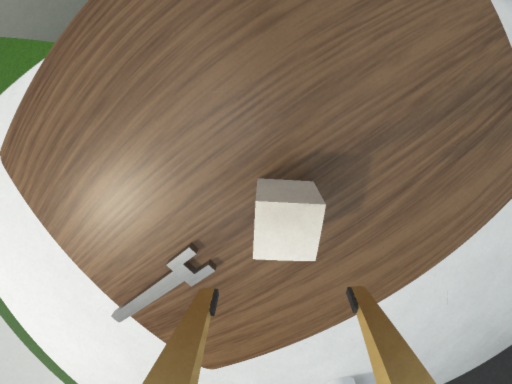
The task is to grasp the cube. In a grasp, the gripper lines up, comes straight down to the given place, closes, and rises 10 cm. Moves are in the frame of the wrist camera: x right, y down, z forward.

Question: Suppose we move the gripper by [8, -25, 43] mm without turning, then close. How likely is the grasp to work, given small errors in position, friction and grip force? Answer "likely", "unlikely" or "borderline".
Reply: unlikely

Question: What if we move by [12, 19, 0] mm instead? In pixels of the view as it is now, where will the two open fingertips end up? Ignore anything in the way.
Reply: [243, 324] and [363, 319]

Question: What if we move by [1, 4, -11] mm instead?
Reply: [217, 308] and [354, 305]

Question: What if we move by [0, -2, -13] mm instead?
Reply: [214, 297] and [356, 295]

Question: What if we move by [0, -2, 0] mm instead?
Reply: [218, 286] and [346, 285]

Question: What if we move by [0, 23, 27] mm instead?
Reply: [226, 308] and [328, 307]

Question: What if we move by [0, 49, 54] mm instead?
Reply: [231, 321] and [316, 321]

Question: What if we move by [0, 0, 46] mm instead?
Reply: [228, 265] and [323, 264]

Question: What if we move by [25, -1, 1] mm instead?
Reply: [267, 288] and [386, 281]
